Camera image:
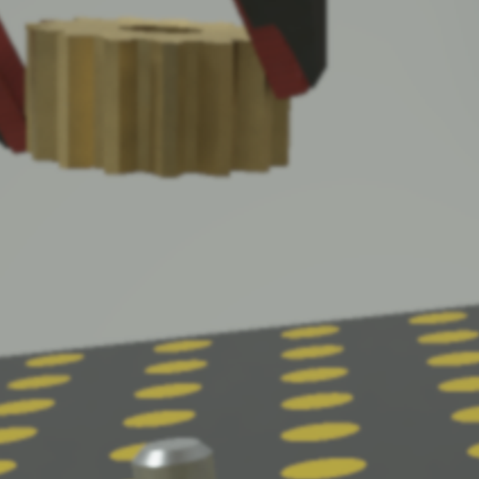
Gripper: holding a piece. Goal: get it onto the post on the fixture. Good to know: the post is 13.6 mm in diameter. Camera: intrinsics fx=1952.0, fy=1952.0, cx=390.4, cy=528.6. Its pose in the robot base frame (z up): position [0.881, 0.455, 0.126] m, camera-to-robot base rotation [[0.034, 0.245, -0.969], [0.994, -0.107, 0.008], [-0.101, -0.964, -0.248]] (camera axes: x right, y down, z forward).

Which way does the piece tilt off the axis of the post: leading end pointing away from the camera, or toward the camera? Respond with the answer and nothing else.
away

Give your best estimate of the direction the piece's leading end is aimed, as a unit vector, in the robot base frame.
[-0.09, -0.15, -0.99]

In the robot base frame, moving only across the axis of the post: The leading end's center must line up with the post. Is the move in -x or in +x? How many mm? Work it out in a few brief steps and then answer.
Move right ≈ -4.5 mm, along [-0.09, 1.00, 0.00]
Move away from the camera ≈ -8.2 mm, along [-1.00, -0.09, 0.00]
x: -4.5 × -0.09 + -8.2 × -1.0 = 8.6 mm
So: +x, 8.6 mm

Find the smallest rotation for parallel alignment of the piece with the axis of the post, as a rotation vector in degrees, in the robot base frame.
[8, -5, 0]

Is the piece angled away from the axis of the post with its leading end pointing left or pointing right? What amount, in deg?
left, 8°

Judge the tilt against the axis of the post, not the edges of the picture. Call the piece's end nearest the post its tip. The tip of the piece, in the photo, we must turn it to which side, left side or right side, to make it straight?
right

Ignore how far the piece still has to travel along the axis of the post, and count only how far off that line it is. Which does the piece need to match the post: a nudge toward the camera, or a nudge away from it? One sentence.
It needs a nudge toward the camera.
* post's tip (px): (170, 444)
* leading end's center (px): (159, 156)
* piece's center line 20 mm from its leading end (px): (160, 34)
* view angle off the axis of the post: 79°
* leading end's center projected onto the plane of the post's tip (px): (195, 432)
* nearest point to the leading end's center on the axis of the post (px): (133, 162)
